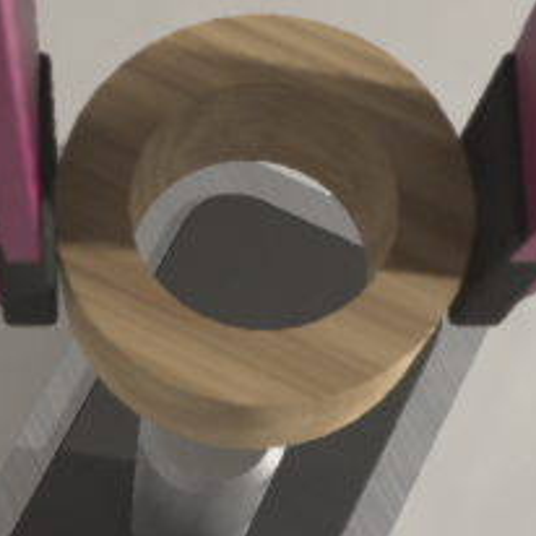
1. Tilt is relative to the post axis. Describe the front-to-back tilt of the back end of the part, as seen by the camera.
Leaning toward the camera
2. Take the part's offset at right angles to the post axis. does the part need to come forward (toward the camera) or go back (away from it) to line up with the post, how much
forward, 5 mm
